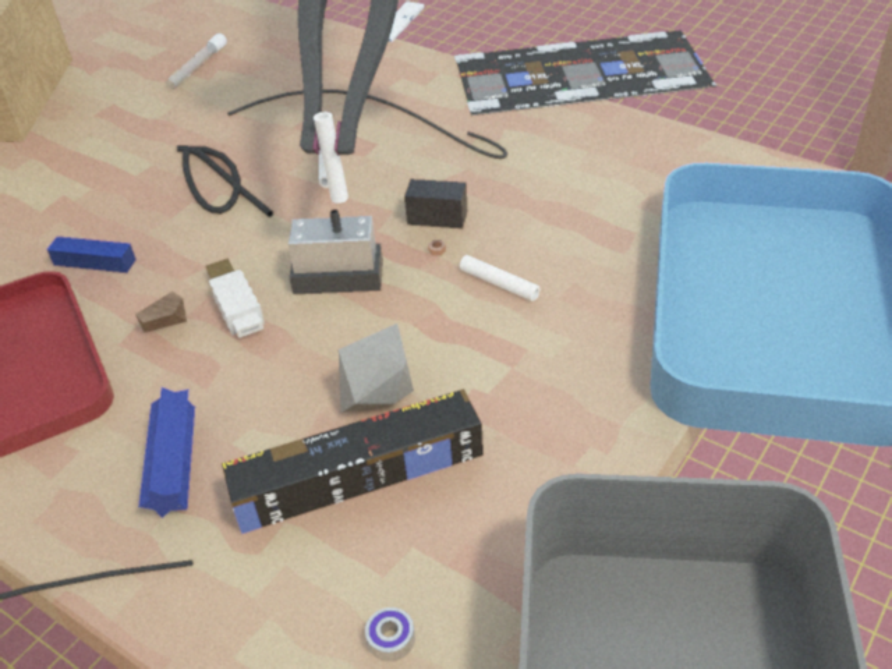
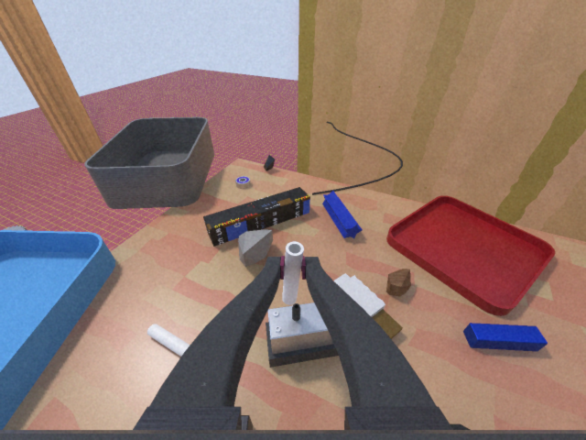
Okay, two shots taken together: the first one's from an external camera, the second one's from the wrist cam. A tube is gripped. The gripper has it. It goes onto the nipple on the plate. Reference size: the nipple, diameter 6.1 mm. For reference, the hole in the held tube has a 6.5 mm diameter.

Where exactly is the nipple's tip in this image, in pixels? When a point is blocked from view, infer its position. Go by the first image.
(334, 211)
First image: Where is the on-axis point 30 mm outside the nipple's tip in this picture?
(326, 167)
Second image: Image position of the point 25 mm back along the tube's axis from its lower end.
(291, 276)
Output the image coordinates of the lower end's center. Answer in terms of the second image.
(289, 298)
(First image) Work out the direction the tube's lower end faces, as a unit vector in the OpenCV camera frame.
[0.10, 0.77, 0.63]
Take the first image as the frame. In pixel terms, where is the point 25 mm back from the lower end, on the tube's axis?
(331, 159)
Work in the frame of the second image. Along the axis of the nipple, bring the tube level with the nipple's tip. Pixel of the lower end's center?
(289, 306)
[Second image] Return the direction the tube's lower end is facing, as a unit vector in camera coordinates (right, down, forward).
[-0.06, 0.71, 0.70]
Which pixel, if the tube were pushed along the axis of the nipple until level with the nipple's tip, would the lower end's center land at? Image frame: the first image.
(341, 211)
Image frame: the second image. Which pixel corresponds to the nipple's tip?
(296, 306)
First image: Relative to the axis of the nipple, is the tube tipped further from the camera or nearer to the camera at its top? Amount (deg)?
5.3° further
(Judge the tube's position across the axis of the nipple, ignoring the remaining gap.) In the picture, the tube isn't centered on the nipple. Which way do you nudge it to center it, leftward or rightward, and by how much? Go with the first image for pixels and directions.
Leftward, 4.3 mm
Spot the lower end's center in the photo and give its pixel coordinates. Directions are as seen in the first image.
(339, 198)
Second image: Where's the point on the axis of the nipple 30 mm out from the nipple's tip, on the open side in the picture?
(296, 278)
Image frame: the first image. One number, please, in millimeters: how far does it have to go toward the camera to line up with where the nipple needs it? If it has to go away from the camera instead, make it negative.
-1.5 mm
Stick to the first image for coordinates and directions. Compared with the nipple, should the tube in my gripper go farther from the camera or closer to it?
It should go farther from the camera.
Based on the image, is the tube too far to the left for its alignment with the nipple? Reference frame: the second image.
Yes
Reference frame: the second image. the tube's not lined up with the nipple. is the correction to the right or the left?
to the right
